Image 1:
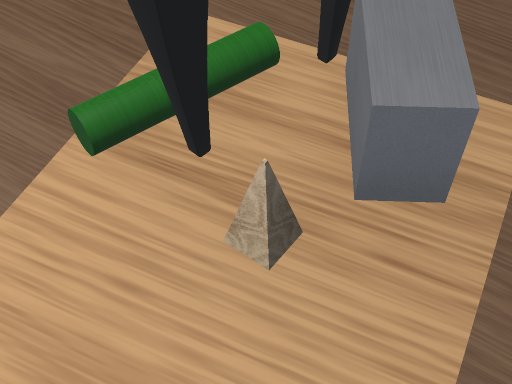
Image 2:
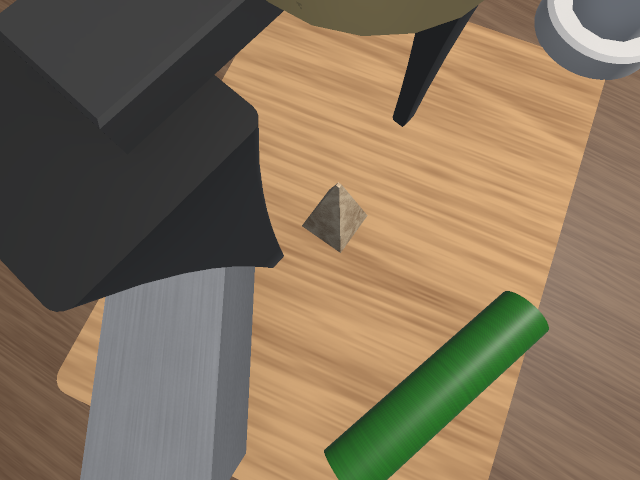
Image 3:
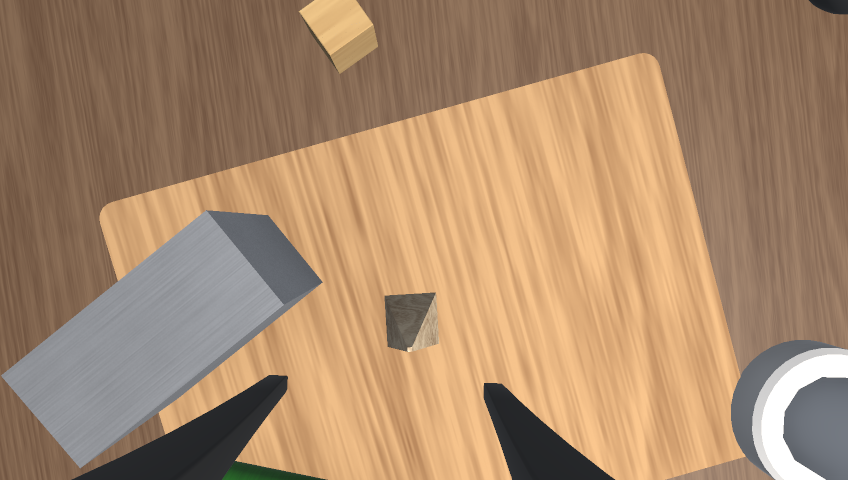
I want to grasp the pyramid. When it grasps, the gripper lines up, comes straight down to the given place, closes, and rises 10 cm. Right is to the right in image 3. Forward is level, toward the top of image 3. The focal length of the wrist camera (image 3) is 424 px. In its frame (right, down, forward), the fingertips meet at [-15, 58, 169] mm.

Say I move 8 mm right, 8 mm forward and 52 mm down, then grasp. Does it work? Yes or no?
Yes

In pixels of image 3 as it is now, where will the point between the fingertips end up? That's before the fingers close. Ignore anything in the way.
[409, 333]

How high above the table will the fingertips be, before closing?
40 mm
